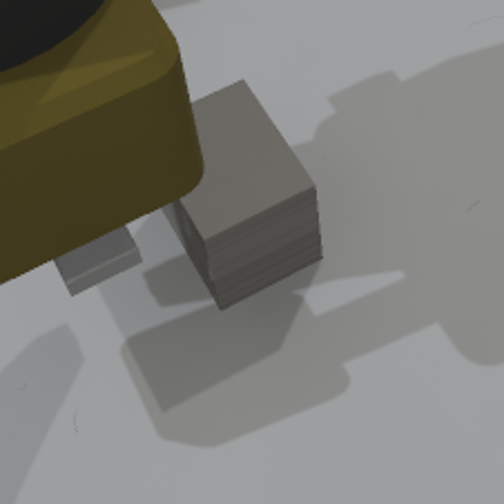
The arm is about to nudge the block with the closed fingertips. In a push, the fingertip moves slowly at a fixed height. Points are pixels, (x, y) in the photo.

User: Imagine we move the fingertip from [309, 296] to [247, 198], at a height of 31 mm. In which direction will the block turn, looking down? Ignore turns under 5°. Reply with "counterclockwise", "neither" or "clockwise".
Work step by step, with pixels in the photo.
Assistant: In the photo, it goes mostly up.
The center of mass is at [232, 194]. Projected to the push's height, it's at [227, 170].
The push's line passes through the center of mass.
Pushing up, through the center of mass, slides it with almost no turn.
Answer: neither
